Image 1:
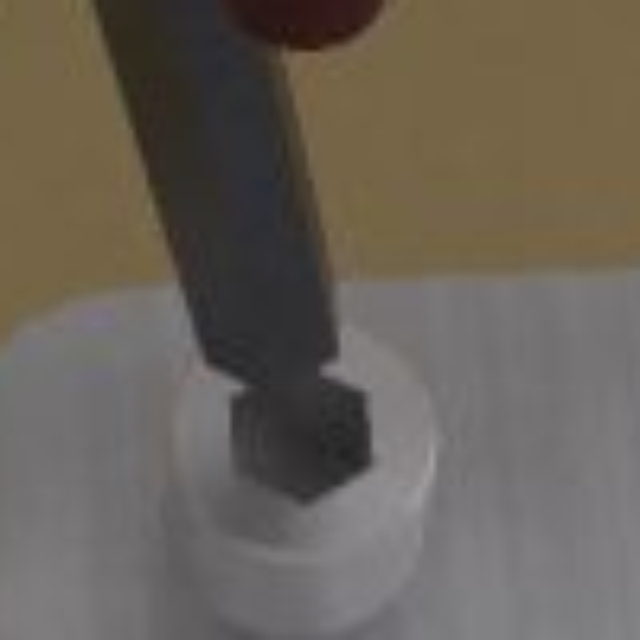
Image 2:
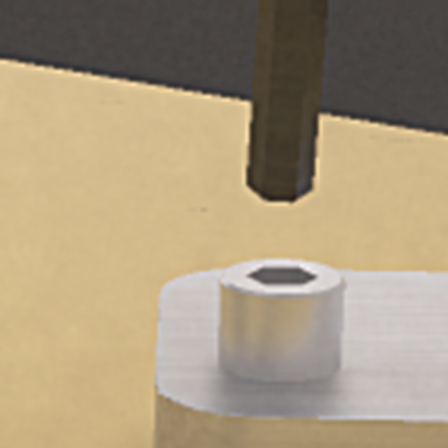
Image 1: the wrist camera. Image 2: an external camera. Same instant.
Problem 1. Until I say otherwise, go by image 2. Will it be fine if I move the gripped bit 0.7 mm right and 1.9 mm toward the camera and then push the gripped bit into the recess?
No. That move goes the wrong way. Tilt the gripped bit's tail end 2° left and 9° away from the camera, pivoting on its tip. Roll it 3° counterclockwise, as seen from its tail end. Move the gripped bit 0.7 mm right and 1.9 mm away from the camera. Then push it straight in.
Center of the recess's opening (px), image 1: (300, 432)
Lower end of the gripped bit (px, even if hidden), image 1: (272, 329)
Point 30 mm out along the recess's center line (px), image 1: (330, 152)
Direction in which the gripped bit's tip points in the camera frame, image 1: [0.17, 0.51, 0.84]
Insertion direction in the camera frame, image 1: [0.02, 0.55, 0.83]
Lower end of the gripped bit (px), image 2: (279, 191)
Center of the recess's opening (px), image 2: (282, 276)
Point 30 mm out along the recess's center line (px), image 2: (291, 21)
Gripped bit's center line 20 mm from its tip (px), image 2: (291, 27)
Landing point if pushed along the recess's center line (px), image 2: (276, 280)
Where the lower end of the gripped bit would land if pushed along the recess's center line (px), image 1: (264, 420)

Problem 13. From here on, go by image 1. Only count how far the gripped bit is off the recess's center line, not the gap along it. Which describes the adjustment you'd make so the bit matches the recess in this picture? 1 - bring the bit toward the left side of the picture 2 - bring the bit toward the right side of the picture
2

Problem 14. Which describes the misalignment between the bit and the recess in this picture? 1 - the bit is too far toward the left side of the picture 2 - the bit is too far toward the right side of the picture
1
